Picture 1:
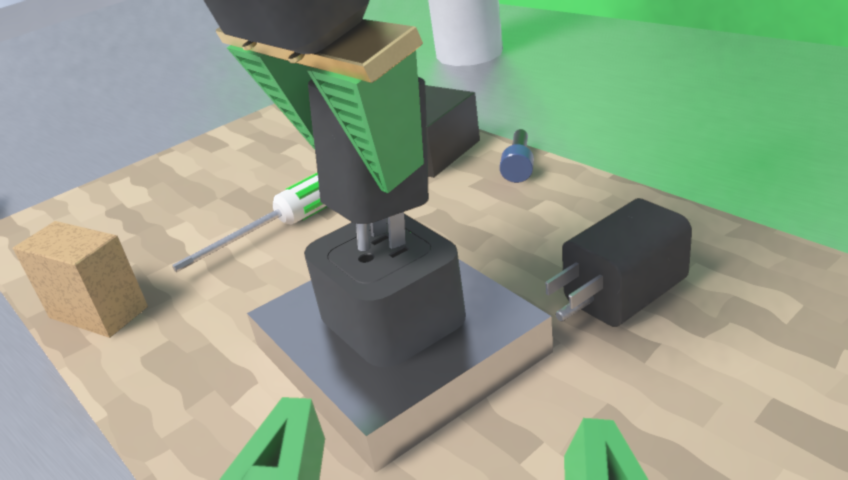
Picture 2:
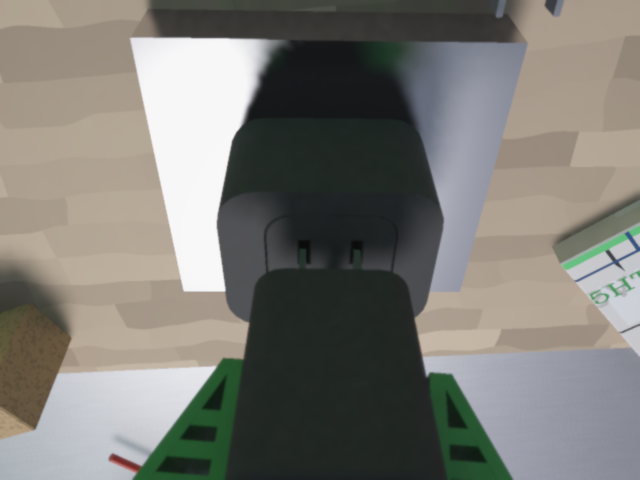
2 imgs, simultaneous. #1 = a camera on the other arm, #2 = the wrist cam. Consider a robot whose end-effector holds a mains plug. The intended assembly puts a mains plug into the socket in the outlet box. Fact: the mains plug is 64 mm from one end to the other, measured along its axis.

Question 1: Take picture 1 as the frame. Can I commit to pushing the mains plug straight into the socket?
Not yet. Swing the mains plug's back end 6.6° to the left and 4.5° toward the viewer, pivoting on its tip. Then push it straight in.
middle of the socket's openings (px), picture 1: (378, 251)
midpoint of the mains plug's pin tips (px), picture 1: (377, 244)
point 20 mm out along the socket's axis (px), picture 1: (369, 207)
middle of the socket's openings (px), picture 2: (329, 267)
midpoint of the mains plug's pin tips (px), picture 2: (328, 276)
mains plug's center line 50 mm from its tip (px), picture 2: (332, 456)
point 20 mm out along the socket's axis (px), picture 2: (332, 331)
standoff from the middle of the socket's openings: 3.0 mm
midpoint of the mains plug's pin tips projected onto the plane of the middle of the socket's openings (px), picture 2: (328, 267)
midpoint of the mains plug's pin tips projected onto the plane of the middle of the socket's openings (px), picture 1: (378, 251)
